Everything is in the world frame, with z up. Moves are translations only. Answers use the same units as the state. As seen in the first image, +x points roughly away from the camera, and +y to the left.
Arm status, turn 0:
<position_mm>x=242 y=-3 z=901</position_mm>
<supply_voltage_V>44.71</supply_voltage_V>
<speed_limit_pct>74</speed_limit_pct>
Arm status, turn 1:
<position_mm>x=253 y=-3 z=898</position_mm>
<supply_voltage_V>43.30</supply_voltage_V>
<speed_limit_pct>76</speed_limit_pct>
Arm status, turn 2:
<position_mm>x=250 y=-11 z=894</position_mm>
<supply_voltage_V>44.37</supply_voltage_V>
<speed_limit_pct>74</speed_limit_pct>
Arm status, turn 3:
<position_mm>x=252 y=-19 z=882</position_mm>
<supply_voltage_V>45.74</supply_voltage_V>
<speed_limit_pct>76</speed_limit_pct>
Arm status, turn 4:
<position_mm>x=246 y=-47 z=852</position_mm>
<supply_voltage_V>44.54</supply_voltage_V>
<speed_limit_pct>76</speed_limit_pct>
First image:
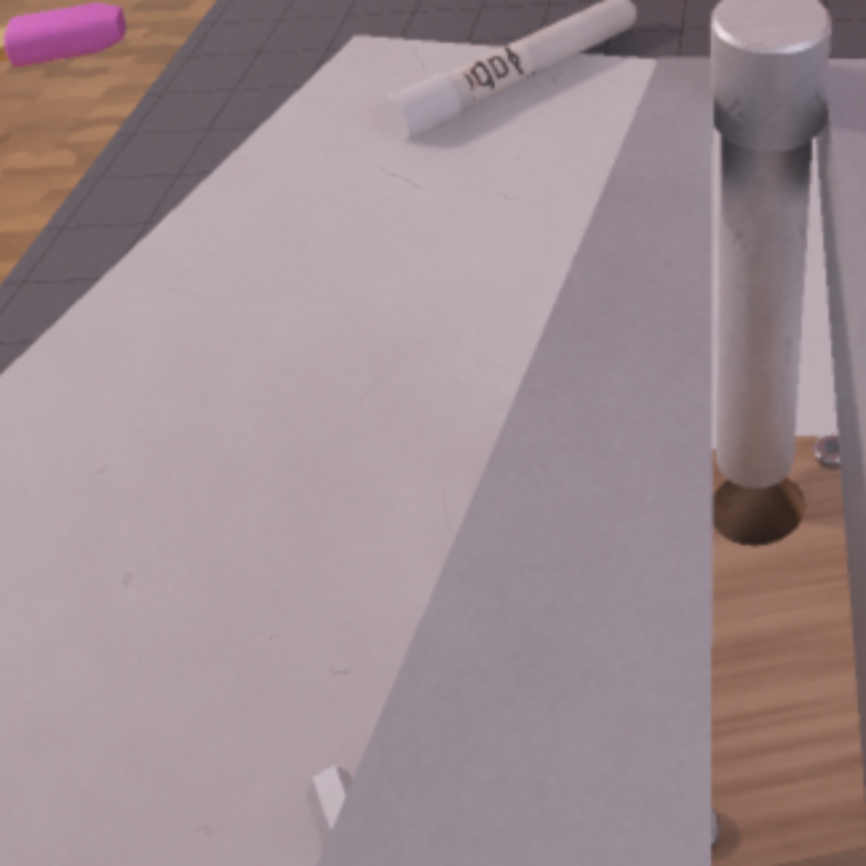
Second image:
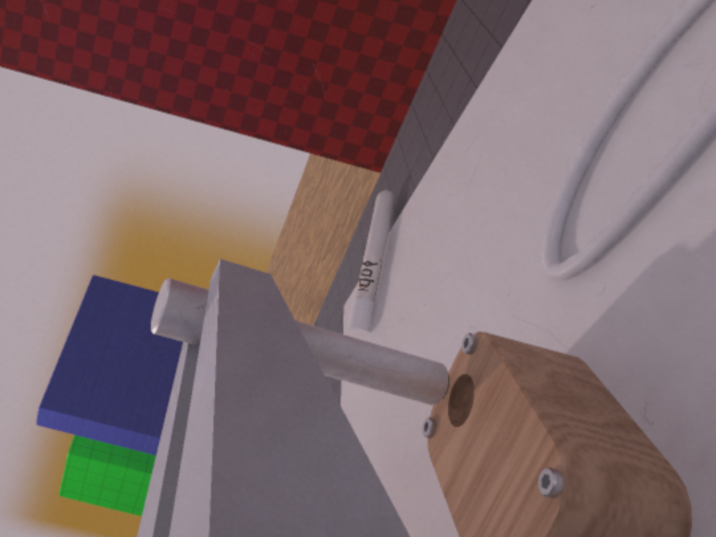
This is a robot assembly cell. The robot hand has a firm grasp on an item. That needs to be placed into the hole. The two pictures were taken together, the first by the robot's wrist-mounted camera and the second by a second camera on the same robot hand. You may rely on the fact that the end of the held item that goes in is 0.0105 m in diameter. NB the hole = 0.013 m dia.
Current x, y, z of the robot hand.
x=246 y=-47 z=852
